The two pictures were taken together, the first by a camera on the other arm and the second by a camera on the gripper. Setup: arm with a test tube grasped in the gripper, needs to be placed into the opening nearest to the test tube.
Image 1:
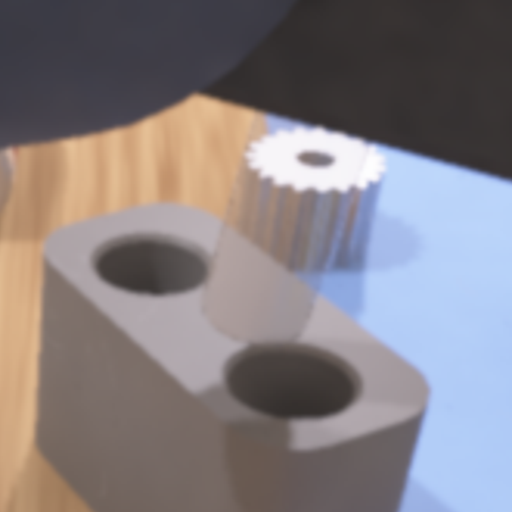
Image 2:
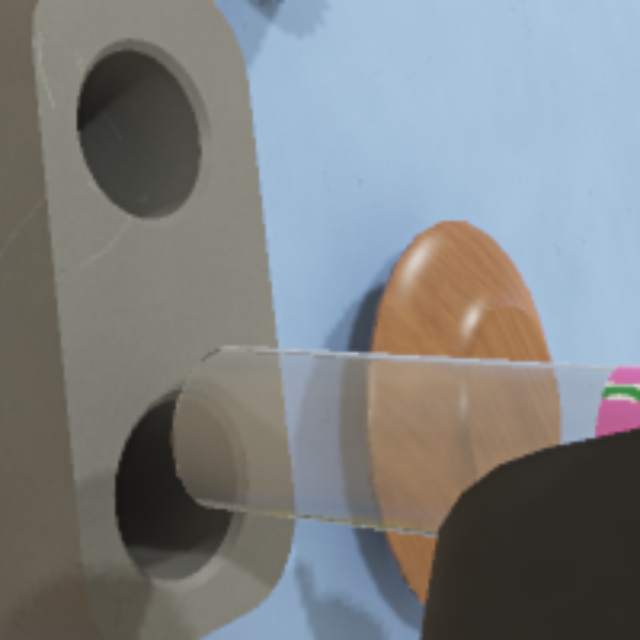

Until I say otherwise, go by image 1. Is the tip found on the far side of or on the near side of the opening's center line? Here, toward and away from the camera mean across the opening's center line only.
Far side
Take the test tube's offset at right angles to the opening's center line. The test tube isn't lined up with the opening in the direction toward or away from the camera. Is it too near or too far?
Too far
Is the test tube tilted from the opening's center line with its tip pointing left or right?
Left
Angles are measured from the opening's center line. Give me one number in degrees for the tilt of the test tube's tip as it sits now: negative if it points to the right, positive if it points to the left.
+8°
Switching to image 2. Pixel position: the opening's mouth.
(186,487)
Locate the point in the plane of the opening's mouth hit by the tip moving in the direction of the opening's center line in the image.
(156,428)
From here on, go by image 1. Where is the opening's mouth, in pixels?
(291,379)
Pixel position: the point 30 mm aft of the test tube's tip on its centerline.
(307,145)
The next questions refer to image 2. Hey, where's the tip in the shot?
(216,424)
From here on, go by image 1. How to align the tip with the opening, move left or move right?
Right
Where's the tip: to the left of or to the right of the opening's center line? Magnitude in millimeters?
Left, 8 mm
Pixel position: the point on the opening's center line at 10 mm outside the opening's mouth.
(301,325)
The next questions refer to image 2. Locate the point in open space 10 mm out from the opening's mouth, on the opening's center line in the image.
(255,486)
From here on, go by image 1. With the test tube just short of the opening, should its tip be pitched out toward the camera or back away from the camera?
Out toward the camera
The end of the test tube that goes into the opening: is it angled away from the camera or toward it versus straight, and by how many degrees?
Away from the camera, 3°
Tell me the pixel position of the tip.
(252,315)
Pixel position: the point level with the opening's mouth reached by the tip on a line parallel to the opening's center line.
(244,362)
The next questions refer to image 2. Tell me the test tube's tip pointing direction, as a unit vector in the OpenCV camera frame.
[-0.91, 0.01, 0.42]
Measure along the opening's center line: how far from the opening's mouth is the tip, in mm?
9 mm
